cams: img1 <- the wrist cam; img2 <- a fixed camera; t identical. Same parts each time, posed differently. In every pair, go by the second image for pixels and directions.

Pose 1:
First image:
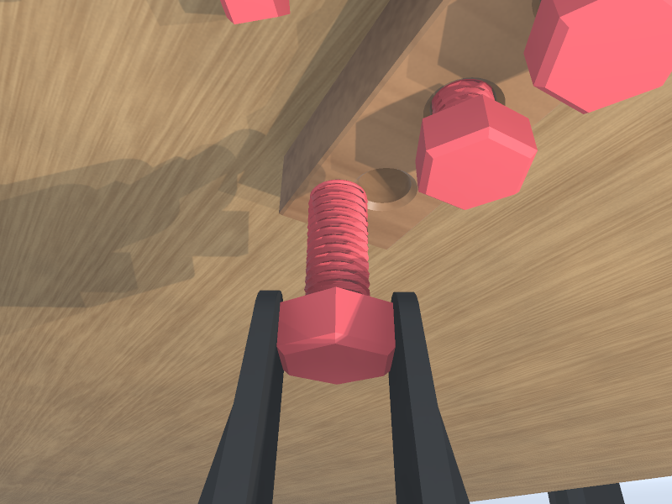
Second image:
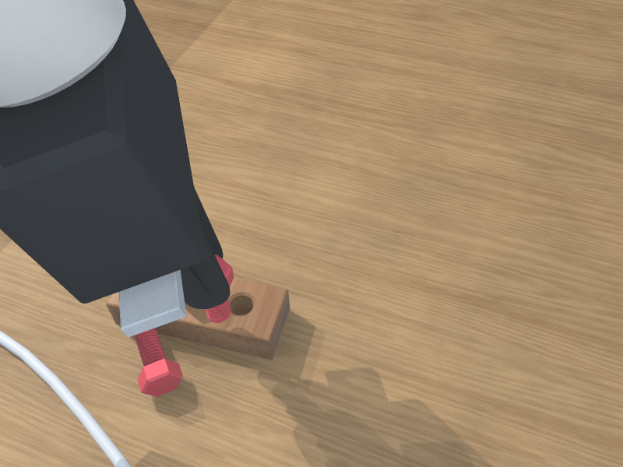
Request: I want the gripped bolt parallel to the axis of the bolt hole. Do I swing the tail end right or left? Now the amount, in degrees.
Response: 0.0°
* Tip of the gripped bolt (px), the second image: (219, 313)
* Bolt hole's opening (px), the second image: (241, 304)

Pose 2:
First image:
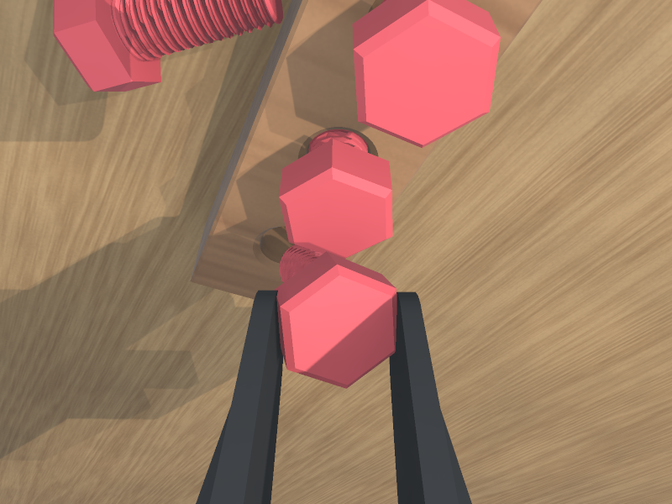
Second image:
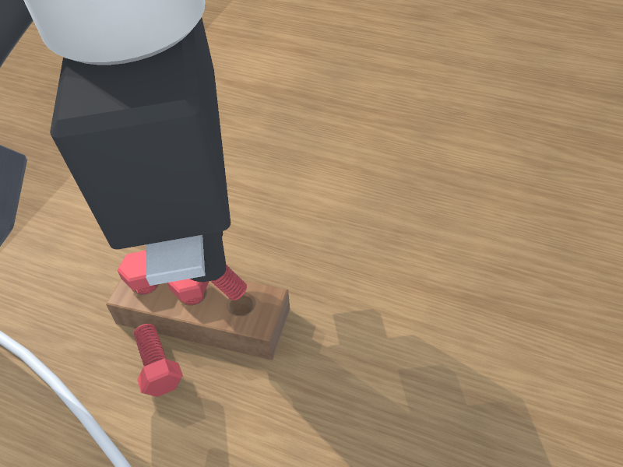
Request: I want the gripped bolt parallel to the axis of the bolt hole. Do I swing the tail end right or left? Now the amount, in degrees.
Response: Right, 29.4°
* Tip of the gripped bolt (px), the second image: (238, 291)
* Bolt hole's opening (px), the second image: (241, 304)

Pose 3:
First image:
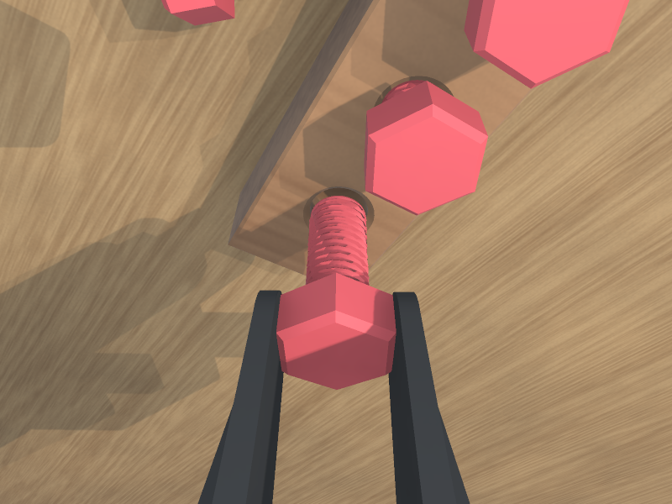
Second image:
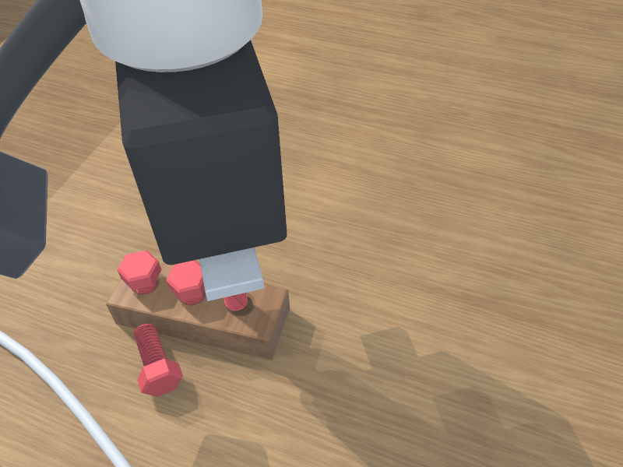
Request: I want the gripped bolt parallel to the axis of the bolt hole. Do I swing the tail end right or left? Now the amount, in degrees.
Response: 0.0°
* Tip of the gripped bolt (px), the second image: (236, 302)
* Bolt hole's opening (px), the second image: (241, 304)
